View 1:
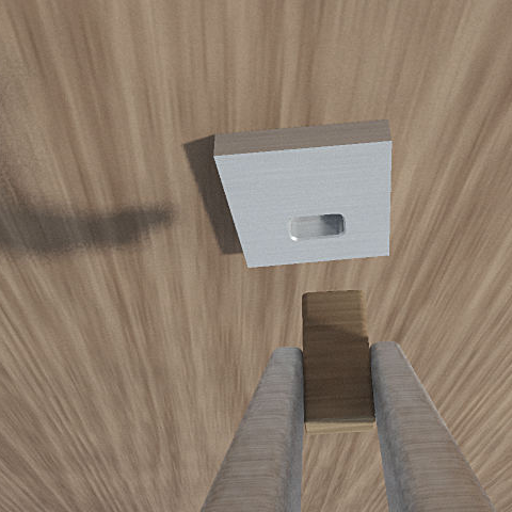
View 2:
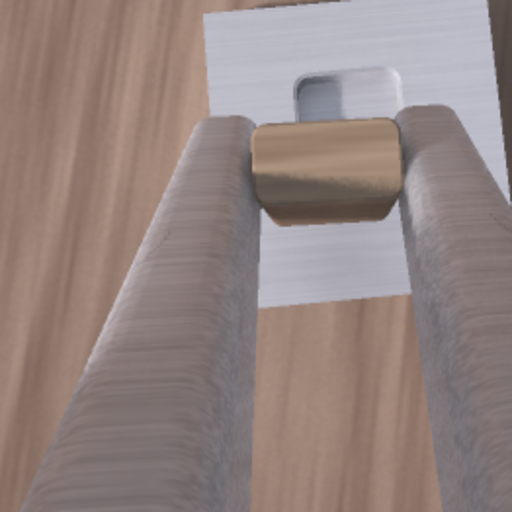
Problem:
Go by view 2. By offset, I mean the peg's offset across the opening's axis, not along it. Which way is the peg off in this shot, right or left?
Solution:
It's off to the left.
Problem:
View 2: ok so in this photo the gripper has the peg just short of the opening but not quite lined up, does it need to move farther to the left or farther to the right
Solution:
farther to the right
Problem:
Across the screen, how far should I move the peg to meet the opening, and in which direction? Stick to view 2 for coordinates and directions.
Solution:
1.7 mm to the right
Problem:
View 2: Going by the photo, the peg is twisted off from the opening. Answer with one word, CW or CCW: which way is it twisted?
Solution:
CW
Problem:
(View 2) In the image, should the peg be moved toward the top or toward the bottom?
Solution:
Top
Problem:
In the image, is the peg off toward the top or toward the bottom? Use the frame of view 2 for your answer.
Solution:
Bottom
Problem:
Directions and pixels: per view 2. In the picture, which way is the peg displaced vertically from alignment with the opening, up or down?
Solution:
Down
